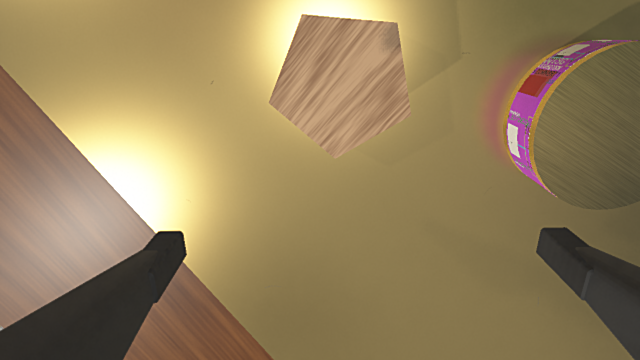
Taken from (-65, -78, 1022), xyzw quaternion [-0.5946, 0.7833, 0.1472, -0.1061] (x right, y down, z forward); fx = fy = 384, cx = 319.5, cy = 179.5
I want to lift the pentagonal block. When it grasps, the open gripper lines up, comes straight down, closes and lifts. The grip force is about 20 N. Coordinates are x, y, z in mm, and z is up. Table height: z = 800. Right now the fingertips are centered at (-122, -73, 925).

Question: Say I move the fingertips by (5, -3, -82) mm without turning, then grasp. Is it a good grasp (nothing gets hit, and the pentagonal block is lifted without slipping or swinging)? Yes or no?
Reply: No

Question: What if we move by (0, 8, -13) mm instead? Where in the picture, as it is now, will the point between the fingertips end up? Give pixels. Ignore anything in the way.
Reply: (333, 226)

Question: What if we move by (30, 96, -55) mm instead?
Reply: (109, 168)

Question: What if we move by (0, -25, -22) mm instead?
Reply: (427, 191)

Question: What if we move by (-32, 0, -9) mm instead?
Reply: (380, 308)

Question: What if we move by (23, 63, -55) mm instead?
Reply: (189, 163)

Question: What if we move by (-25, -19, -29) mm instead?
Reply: (418, 247)
